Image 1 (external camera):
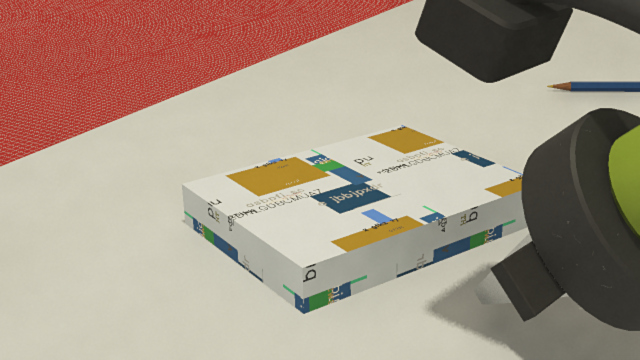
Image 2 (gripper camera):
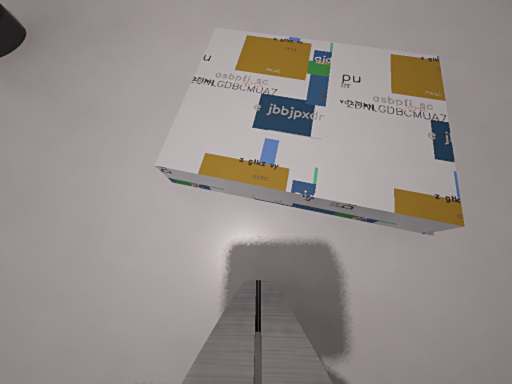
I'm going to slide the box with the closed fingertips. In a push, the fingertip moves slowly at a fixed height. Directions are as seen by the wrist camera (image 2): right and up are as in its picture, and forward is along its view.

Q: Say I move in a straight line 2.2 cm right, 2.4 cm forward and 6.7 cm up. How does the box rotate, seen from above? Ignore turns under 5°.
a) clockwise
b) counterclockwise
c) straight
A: c

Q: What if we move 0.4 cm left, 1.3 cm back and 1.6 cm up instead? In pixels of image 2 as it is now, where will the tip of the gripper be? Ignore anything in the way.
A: [247, 259]

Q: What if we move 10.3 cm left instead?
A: [28, 284]

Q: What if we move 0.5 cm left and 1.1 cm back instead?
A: [246, 298]
